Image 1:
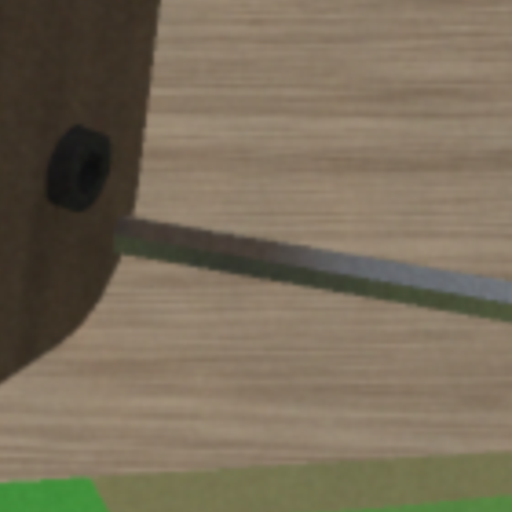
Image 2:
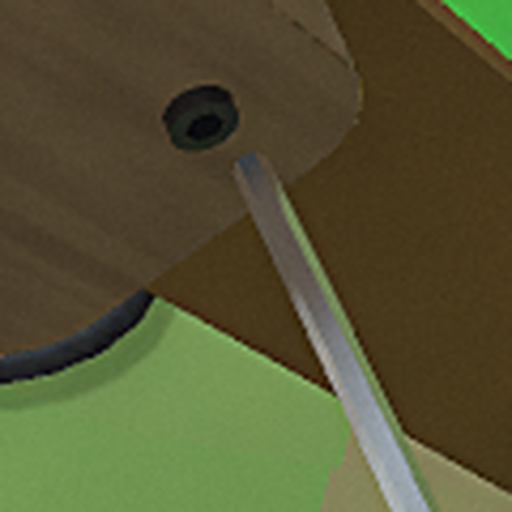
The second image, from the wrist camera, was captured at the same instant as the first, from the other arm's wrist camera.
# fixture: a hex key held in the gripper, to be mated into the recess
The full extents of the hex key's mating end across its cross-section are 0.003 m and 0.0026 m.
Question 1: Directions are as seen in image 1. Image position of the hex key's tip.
(118, 233)
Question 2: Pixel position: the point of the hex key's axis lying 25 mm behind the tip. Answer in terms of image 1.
(469, 294)
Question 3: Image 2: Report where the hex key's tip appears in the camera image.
(249, 164)
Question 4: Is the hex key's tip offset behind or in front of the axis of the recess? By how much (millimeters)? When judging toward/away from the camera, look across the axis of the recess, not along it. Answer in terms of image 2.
behind, 3.6 mm
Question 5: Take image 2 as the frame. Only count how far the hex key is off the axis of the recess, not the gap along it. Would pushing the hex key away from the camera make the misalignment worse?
Yes
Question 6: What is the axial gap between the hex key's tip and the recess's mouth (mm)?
2.4 mm
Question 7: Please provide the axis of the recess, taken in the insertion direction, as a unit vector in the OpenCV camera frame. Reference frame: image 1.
[-0.80, -0.30, 0.52]
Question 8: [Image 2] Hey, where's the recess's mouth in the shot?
(204, 127)
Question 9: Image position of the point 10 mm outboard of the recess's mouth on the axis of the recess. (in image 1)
(217, 216)
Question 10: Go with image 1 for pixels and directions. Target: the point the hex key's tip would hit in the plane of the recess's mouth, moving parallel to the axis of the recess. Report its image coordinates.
(89, 223)
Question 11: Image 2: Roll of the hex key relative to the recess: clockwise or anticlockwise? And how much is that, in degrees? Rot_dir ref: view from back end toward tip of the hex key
anticlockwise, 10°
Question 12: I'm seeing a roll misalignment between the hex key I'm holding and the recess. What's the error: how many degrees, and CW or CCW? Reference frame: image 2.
10° CCW
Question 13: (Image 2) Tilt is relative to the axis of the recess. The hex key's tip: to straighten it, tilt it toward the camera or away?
Toward, by 9°.
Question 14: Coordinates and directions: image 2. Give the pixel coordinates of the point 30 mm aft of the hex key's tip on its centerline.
(380, 436)
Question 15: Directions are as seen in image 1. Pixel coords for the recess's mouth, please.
(89, 172)
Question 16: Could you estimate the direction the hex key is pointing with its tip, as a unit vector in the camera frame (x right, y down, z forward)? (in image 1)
[-0.85, -0.15, 0.50]
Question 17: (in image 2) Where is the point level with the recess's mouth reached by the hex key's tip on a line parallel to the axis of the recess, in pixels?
(240, 141)
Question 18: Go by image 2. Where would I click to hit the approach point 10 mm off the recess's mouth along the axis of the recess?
(242, 223)
